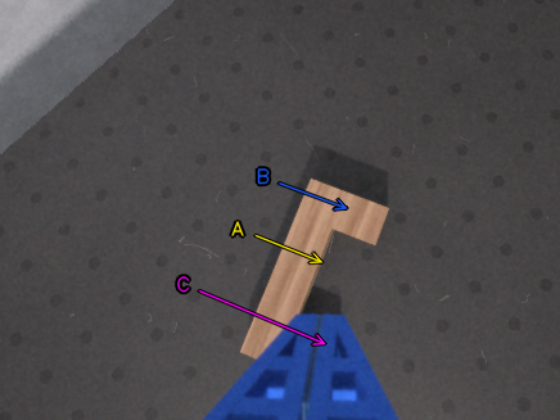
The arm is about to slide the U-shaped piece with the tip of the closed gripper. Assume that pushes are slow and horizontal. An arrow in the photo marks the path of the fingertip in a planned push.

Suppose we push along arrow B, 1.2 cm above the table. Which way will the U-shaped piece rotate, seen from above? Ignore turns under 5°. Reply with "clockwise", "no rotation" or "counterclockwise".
clockwise
